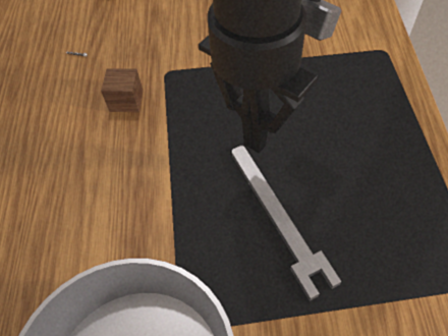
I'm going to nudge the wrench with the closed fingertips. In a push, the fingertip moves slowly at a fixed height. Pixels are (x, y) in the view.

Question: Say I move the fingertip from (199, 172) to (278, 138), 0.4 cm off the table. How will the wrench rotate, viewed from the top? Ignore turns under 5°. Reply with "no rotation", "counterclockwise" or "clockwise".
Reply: clockwise
